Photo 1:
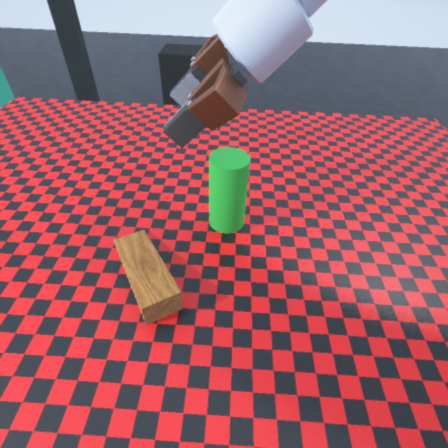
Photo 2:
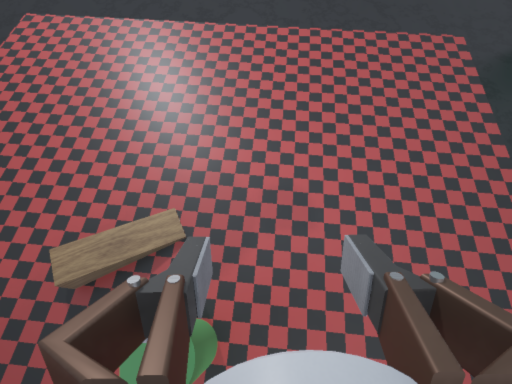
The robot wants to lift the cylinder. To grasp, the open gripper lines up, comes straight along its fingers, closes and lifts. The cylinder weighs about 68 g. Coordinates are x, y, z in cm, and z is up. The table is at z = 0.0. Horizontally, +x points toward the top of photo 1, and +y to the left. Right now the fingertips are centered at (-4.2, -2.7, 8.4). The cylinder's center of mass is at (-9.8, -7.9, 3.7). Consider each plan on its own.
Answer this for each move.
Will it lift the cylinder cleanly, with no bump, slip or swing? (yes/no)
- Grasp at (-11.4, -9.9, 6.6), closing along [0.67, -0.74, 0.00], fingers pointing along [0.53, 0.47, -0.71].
no
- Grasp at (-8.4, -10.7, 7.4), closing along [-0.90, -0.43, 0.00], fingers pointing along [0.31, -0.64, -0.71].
no
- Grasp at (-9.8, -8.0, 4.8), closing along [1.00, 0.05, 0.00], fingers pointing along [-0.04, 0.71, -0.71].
yes
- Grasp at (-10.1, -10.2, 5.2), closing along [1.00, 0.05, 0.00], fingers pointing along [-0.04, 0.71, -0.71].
no
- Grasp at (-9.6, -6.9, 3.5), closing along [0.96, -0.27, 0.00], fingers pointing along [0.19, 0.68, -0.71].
yes
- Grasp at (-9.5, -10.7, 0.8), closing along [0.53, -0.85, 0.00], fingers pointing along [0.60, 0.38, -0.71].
no
